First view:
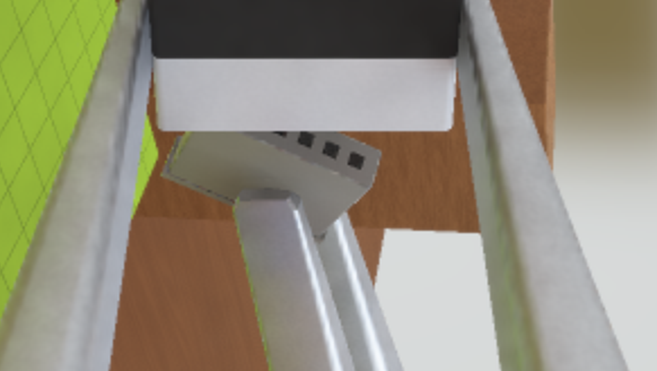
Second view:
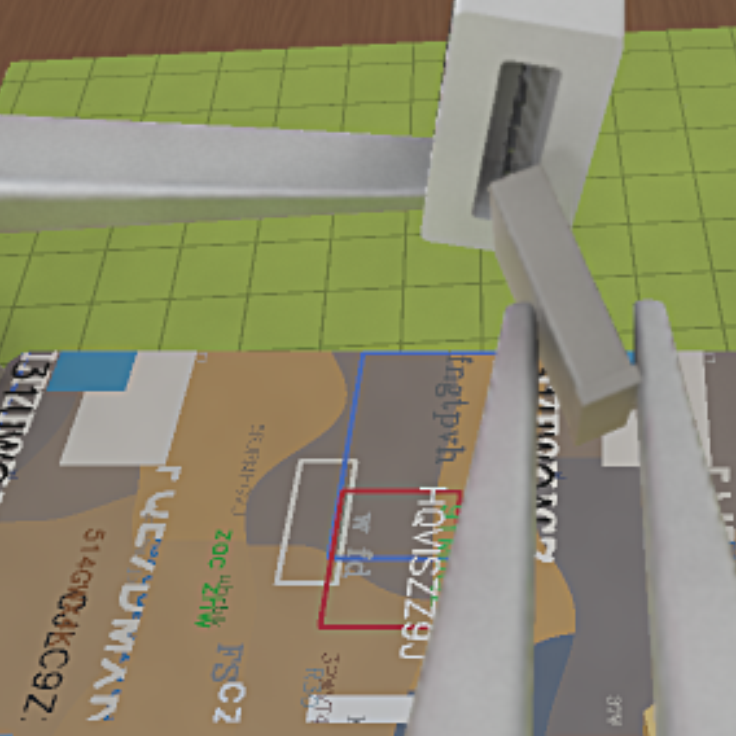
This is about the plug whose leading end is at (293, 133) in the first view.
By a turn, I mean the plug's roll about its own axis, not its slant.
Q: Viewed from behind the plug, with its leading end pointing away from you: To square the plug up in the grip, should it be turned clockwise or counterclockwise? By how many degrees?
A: 3 degrees counterclockwise

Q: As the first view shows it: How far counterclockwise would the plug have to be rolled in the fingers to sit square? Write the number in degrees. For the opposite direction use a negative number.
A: -3

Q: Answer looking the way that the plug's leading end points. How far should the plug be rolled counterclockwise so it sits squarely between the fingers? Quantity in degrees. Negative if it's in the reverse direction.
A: 3

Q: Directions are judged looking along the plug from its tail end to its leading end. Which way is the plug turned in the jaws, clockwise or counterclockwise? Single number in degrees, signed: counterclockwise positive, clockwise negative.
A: -3
